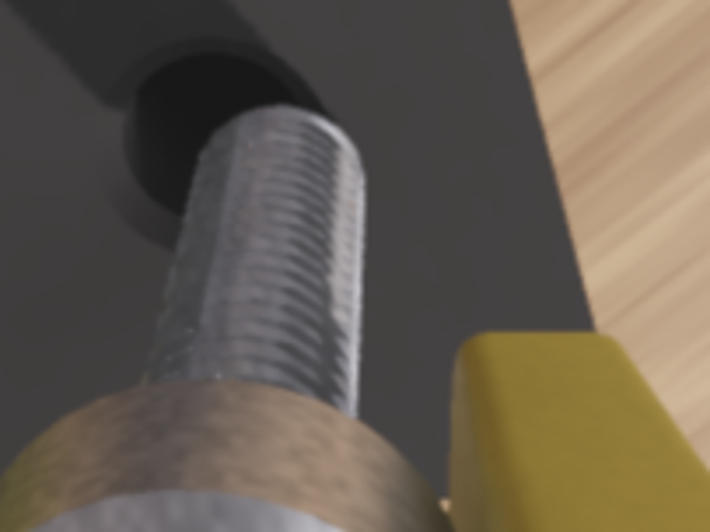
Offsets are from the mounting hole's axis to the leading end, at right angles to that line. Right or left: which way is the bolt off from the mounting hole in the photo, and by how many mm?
Right, 4.1 mm

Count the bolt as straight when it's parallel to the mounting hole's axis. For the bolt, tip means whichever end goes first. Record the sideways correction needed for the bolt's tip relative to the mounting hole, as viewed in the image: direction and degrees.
Left, 2°

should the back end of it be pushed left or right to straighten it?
right

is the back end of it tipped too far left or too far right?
left

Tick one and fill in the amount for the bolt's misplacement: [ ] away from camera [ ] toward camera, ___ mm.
Away from camera, 1.4 mm
